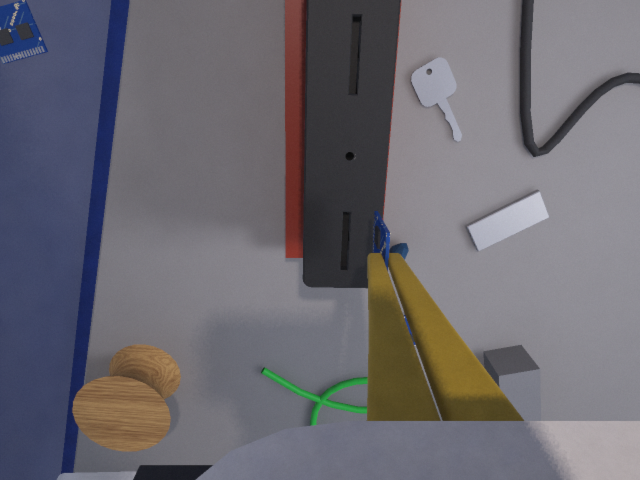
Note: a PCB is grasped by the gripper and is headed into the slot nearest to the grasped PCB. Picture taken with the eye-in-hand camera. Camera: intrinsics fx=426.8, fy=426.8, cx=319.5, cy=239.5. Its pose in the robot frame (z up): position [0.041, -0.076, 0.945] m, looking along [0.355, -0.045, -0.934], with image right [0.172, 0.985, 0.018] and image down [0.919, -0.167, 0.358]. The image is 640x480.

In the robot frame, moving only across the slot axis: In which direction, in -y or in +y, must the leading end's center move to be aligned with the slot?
-y
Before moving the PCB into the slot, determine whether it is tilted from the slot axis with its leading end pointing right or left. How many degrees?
left, 1 deg
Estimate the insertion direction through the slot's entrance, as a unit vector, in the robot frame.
[0.00, 0.00, -1.00]
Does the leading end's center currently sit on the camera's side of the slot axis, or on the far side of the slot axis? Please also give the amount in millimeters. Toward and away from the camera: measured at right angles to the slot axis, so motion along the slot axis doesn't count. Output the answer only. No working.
camera's side, 3.2 mm
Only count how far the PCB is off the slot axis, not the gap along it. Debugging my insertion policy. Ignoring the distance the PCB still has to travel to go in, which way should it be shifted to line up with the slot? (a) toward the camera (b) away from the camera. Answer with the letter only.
b
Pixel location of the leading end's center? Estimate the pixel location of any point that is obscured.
[374, 241]
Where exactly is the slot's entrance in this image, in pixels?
[345, 242]
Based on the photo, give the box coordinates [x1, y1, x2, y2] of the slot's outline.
[340, 212, 350, 270]
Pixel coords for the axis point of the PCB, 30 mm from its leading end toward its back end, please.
[385, 266]
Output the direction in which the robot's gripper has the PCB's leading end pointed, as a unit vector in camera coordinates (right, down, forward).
[-0.05, -0.36, 0.93]
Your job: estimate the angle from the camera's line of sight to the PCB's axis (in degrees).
23 deg
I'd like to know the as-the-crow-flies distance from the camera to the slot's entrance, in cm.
23.0 cm
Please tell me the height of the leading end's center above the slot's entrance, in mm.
17.5 mm
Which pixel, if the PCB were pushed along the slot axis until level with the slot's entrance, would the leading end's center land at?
[369, 229]
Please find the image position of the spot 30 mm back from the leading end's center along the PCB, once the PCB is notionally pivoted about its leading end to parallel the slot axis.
[384, 266]
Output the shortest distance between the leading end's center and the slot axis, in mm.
14.9 mm
